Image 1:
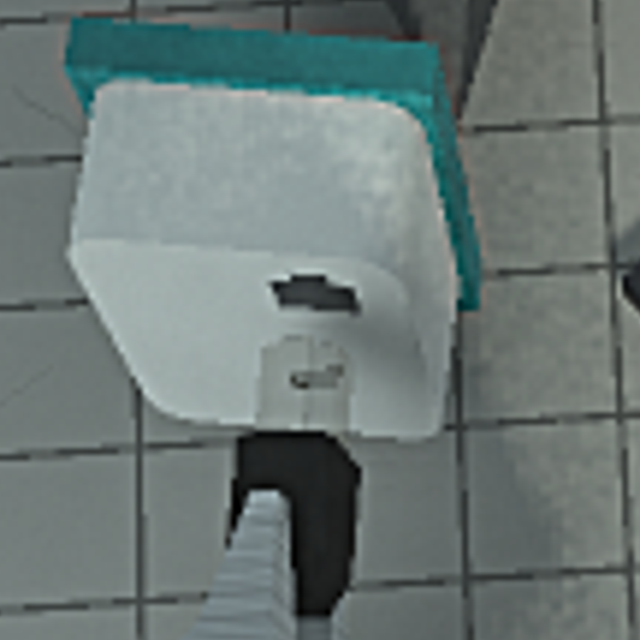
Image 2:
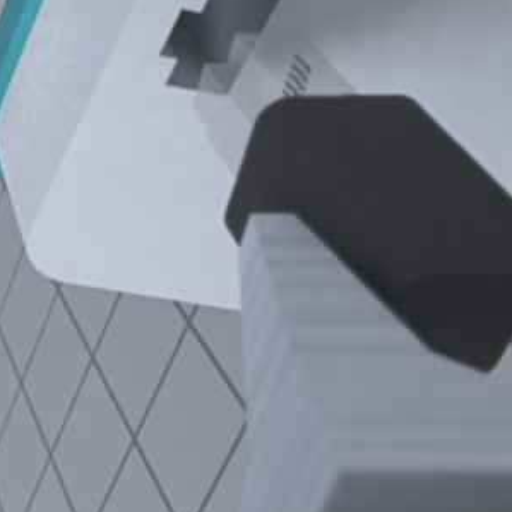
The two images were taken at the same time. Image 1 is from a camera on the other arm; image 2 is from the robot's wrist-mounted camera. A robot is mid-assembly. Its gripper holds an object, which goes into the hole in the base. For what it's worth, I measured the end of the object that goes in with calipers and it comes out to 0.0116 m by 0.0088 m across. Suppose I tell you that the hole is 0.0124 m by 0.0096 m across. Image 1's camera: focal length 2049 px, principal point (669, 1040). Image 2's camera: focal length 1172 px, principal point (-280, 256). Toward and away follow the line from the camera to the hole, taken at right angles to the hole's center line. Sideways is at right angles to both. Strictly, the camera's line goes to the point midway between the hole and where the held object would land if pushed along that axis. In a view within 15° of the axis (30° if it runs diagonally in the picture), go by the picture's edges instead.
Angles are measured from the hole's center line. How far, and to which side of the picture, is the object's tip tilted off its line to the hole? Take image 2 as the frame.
3° to the left

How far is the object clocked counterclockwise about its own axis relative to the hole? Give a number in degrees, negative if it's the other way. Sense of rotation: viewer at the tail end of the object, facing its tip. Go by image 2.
11

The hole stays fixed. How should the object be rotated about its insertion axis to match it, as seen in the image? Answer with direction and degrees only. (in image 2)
clockwise 11 degrees
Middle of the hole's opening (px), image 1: (315, 296)
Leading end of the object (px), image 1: (308, 353)
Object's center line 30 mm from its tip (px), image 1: (291, 551)
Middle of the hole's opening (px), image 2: (221, 42)
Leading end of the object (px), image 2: (250, 84)
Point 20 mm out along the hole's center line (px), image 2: (289, 146)
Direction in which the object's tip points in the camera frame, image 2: [-0.04, -0.61, 0.79]
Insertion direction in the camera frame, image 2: [0.01, -0.63, 0.77]
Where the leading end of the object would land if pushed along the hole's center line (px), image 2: (223, 41)
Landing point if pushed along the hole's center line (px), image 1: (316, 297)
